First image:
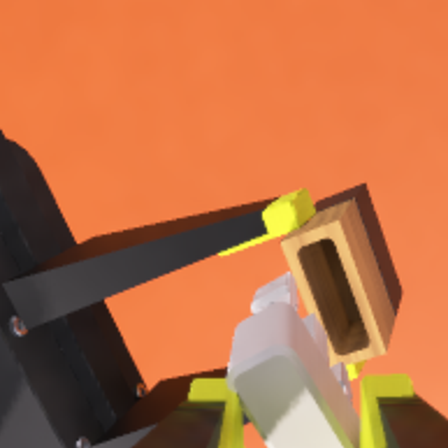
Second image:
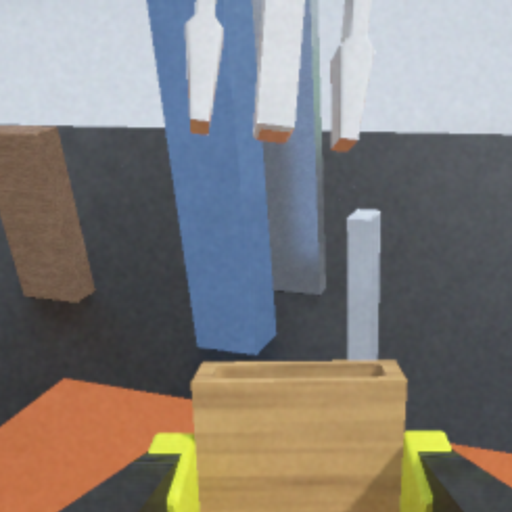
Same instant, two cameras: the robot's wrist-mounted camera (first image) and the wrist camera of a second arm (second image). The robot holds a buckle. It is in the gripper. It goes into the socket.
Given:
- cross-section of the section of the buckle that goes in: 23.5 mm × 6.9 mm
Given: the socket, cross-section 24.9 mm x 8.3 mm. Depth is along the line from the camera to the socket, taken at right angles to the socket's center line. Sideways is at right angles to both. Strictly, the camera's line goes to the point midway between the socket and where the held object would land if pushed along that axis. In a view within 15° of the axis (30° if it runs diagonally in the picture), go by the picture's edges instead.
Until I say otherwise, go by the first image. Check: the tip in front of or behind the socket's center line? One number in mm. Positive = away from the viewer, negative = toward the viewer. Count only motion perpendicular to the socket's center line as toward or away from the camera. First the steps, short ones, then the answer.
The first image: tip at (303, 332), socket at (334, 298)
The second image: tip at (272, 136), socket at (298, 370)
Let g be the gap along the axis, d the offset away from the first image's camera, and s the offset to the right in the first image
s ≈ -2.2 mm
In the first image it looks 7.6 mm out along the axis: 0.32 g + 0.95 d + 0.02 s = 7.6
In the second image it looks 29.8 mm out along the axis: 0.98 g - 0.17 d + 0.15 s = 29.8
Solving: g = 30.4 mm, d = -2.2 mm
Answer: -2.2

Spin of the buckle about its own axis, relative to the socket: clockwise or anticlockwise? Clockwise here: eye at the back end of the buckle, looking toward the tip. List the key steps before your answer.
Across its tip, its midline runs from (285, 341) to (320, 322)
Matched to the socket, that would run from (284, 338) to (321, 324)
So it's rolled about 8° anticlockwise
Answer: anticlockwise

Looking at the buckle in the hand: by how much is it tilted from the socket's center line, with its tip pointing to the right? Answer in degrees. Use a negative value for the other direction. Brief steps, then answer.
Tip at (303, 332)
30 mm back along its center line: (305, 406)
If it were straight, that would be at (264, 400)
The difference has a component of 38.7 px to the right
At about 6.99 px/mm, that's 38.7 / 6.99 = 5.5 mm
Its back end leans asin(5.5 / 30) = 11° that way, so its tip points to the left
Answer: -11

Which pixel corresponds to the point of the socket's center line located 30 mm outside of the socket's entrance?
(308, 347)

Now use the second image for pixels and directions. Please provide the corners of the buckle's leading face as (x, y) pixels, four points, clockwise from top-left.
(190, 118), (358, 139), (347, 152), (190, 133)

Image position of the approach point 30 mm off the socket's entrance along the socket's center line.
(297, 140)

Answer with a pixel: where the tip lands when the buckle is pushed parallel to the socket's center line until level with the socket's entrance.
(276, 370)

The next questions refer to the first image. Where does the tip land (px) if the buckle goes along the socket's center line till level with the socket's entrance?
(329, 284)
